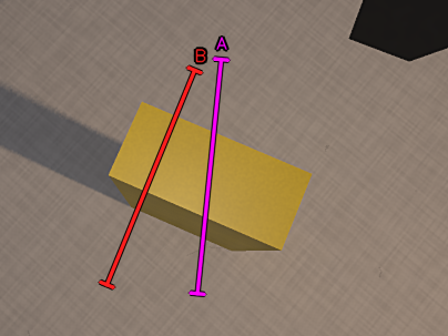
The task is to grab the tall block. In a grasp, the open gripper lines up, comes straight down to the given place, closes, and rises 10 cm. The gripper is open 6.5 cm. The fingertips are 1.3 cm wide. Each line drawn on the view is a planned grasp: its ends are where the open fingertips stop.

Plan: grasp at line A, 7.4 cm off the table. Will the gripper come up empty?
No
